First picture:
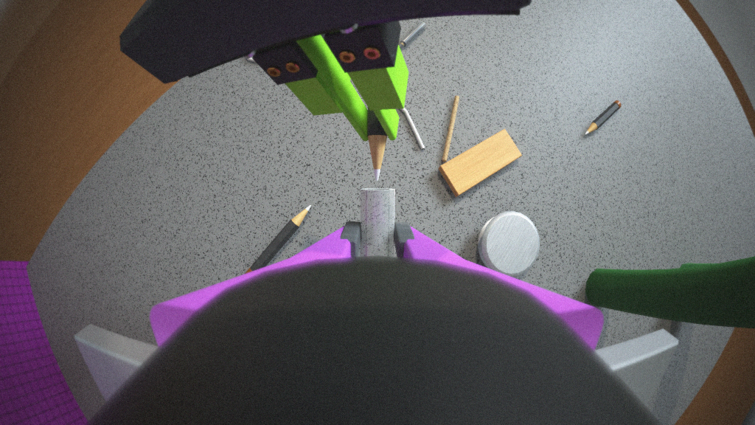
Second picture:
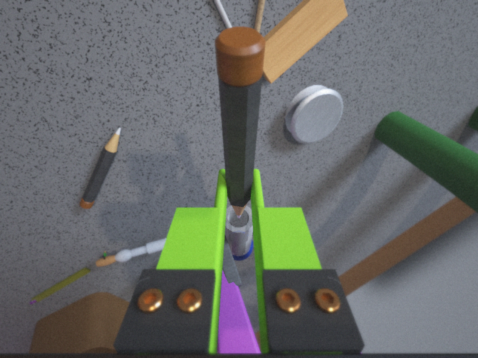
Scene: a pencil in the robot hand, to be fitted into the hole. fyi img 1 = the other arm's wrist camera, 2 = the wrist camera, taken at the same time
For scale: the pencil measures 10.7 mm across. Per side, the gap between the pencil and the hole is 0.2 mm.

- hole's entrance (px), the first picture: (377, 189)
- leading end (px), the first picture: (376, 180)
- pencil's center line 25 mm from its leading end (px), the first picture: (377, 127)
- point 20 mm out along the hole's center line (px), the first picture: (378, 147)
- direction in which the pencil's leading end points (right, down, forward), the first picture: [-0.01, 0.99, 0.14]
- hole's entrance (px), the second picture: (238, 217)
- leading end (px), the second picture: (238, 217)
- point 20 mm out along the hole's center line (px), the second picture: (238, 199)
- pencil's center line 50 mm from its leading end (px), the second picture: (239, 154)
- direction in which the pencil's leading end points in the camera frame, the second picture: [0.00, 0.55, 0.83]
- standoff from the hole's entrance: 4.2 mm
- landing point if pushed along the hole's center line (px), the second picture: (238, 220)
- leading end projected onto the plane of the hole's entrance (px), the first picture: (376, 189)

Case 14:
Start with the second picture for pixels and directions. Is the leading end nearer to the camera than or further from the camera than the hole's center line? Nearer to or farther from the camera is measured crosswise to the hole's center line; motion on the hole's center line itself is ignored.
nearer

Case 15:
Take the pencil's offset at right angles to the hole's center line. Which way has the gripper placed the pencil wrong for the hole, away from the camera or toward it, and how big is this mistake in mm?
Toward the camera, 1.6 mm.

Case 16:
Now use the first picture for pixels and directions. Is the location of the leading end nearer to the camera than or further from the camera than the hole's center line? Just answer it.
nearer

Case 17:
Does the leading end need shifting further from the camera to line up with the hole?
yes
